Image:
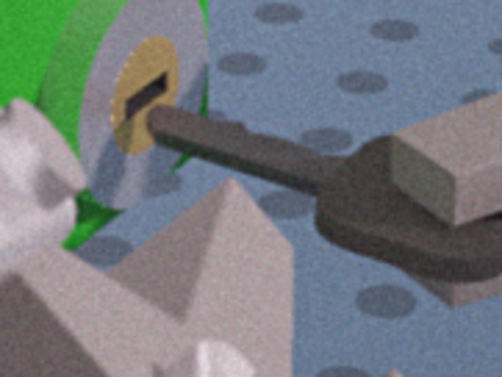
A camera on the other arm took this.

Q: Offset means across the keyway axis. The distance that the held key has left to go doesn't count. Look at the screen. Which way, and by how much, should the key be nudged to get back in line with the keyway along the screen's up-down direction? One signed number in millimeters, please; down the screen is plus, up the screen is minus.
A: -2 mm
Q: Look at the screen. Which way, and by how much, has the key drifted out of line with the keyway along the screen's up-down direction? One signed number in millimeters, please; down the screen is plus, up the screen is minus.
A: +2 mm
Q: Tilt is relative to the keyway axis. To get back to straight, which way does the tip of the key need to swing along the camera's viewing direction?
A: Away from the camera
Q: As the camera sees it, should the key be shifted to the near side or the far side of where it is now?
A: the far side
